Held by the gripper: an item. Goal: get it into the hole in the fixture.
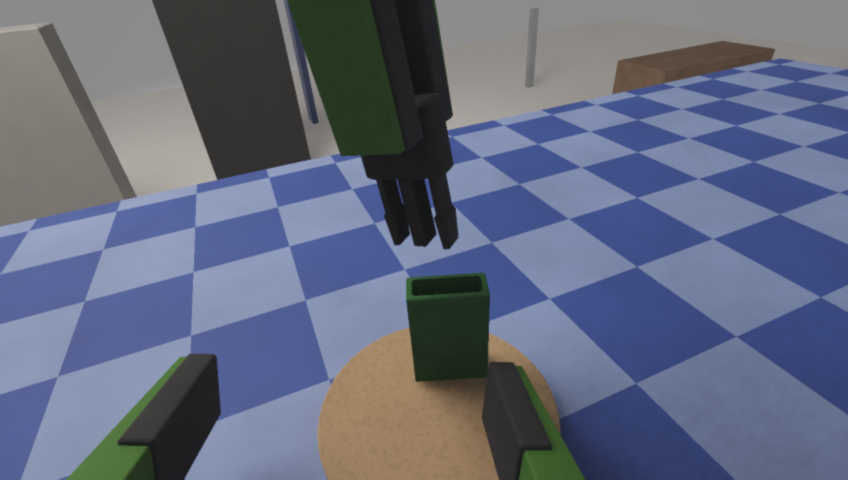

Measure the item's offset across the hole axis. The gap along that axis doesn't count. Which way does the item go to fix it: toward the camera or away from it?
Toward the camera, 6.6 mm.
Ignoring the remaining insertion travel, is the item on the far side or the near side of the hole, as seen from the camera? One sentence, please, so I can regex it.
It is on the far side.
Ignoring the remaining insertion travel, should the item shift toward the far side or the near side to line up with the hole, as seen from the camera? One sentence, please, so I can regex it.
It should shift toward the near side.
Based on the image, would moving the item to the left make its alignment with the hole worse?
Yes
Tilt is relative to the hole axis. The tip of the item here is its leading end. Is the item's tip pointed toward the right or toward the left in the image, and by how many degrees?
Toward the right, 8°
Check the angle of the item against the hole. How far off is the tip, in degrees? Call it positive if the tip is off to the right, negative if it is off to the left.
+8°
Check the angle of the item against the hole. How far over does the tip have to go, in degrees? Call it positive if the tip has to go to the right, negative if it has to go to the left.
-8°
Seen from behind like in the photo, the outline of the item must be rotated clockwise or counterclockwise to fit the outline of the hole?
counterclockwise
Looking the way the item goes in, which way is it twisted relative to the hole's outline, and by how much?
Clockwise, 28°
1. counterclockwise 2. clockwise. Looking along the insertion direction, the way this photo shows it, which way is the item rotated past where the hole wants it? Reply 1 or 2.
2
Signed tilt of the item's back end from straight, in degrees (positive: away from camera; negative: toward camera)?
+5°
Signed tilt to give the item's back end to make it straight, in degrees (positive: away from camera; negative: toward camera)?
-5°
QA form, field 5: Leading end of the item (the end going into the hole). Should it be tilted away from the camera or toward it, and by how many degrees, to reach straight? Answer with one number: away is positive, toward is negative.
5°
